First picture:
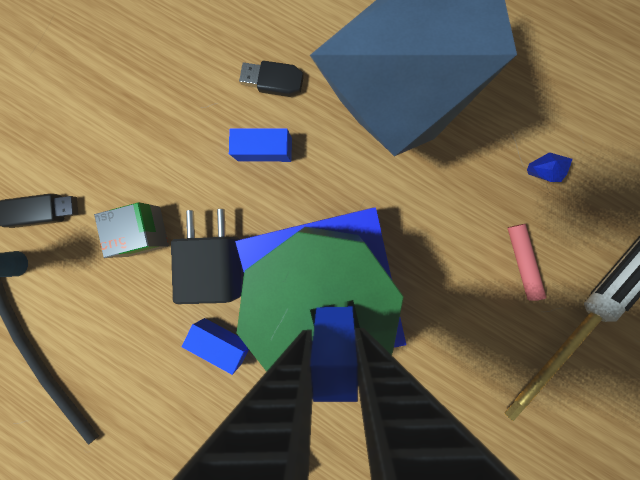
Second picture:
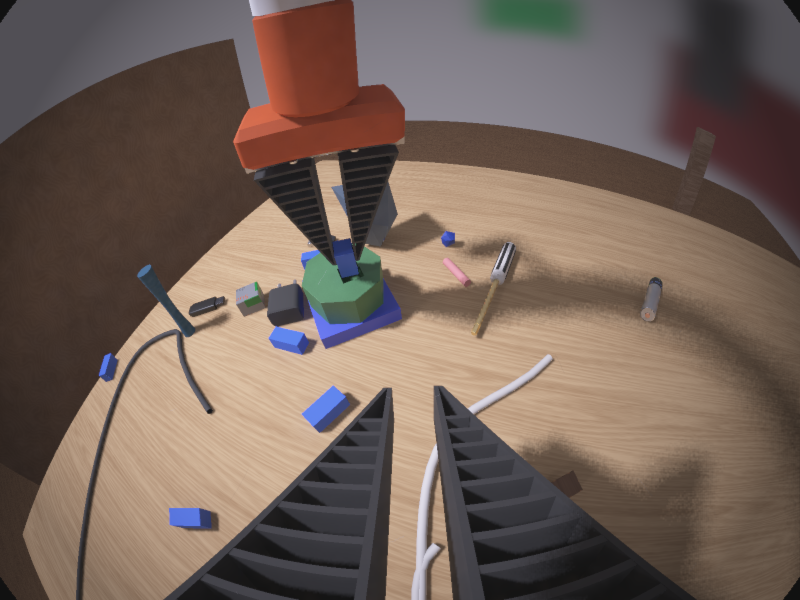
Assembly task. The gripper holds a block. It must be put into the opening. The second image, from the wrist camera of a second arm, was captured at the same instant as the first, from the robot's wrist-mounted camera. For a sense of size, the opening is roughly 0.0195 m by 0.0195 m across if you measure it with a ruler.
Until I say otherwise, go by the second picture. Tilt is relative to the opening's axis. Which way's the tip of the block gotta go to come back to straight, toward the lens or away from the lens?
Toward
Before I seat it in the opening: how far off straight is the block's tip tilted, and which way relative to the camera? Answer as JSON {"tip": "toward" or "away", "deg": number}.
{"tip": "away", "deg": 13}
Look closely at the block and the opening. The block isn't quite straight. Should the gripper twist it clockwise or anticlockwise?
anticlockwise
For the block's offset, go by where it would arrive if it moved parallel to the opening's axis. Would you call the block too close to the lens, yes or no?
No
